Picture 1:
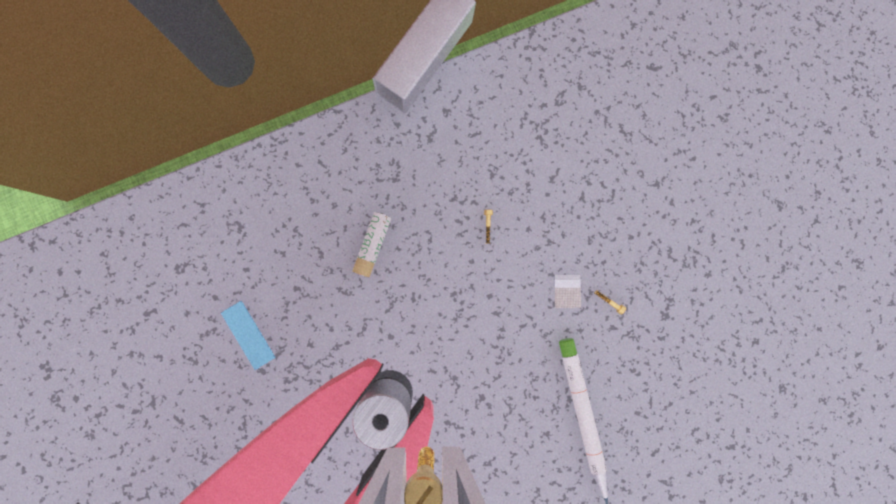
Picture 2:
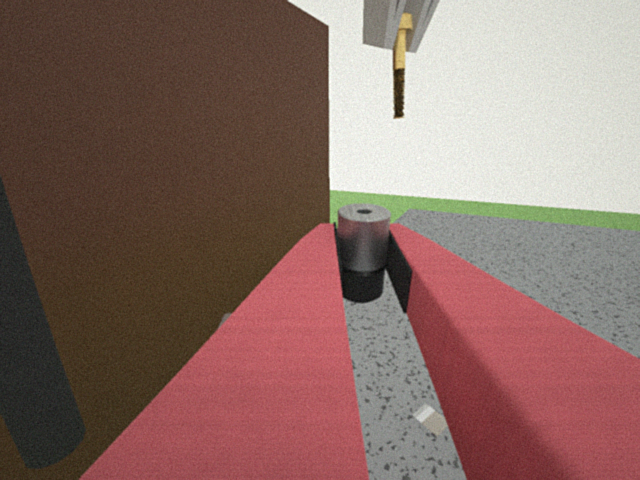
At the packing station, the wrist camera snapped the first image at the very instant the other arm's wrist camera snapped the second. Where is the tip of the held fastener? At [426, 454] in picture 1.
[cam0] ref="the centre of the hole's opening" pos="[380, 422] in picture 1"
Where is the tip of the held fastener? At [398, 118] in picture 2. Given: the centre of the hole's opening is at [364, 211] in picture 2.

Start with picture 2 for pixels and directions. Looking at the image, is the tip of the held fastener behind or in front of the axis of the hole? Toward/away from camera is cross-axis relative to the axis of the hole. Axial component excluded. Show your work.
Picture 2: leading end at [398, 118], hole at [364, 211]
Picture 1: leading end at [426, 454], hole at [380, 422]
Let g be the gap along the axis, d the offset away from picture 2's camera, and s the offset to the right in picture 2
s ≈ 8.5 mm
In picture 2 it looks 29.9 mm out along the axis: 0.95 g + 0.32 d - 0.01 s = 29.9
In picture 1 it looks 3.8 mm out along the axis: 0.36 g - 0.81 d + 0.47 s = 3.8
Solving: g = 27.4 mm, d = 12.4 mm
=> behind

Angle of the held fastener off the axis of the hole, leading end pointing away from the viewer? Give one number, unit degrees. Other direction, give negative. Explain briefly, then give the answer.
If it were straight, the held fastener would be seen about 87° from end-on
It's seen about 92° from end-on
Its tail end leans 92 - 87 = 5° away from the viewer, so its leading end points toward the viewer
=> -5

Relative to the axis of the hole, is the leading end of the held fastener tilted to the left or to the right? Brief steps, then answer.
Leading end at [398, 118]
20 mm back along its center line: [399, 46]
If it were straight, that would be at [406, 45]
The difference has a component of 6.8 px to the left
At about 3.48 px/mm, that's 6.8 / 3.48 = 2.0 mm
Its tail end leans asin(2.0 / 20) = 6° that way, so its leading end points to the right
=> right
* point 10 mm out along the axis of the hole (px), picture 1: [375, 435]
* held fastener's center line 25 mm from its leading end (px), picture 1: [423, 492]
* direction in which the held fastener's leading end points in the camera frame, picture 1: [-0.02, 0.13, 0.99]
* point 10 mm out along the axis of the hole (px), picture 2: [366, 180]
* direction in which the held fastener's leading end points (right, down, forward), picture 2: [0.08, 0.94, 0.32]
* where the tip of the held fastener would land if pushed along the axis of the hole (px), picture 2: [390, 201]
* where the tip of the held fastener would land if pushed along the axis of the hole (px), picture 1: [428, 415]
